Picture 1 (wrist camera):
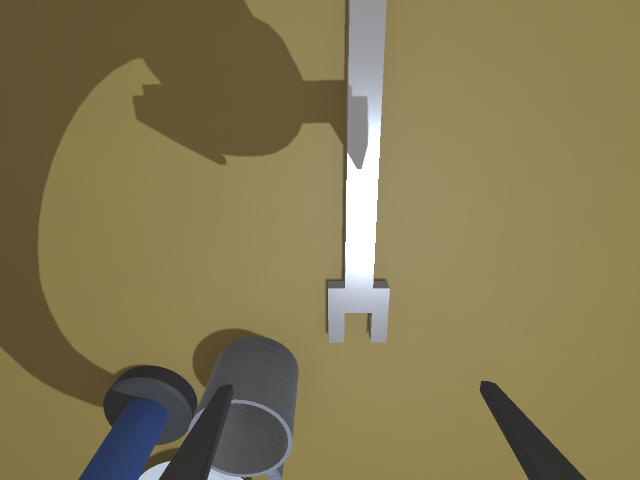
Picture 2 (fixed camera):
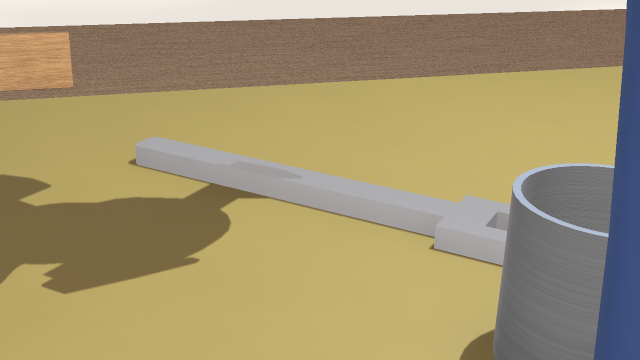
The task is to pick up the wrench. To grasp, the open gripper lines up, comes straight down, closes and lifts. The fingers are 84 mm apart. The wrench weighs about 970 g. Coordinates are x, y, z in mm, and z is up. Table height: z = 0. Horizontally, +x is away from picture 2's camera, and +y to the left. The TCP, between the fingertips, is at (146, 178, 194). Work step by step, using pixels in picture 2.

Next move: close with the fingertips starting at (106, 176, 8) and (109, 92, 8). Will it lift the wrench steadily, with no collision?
Open fingertips: (357, 238) and (501, 239)
Their height above the table: 8 mm
Way in: a finger hits the wrench at (502, 230).
Answer: No.
